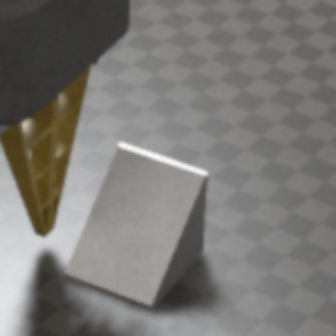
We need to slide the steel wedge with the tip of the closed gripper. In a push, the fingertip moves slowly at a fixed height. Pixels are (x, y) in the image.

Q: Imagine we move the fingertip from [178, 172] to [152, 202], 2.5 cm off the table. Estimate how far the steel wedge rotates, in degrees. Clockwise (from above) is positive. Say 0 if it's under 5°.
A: 0
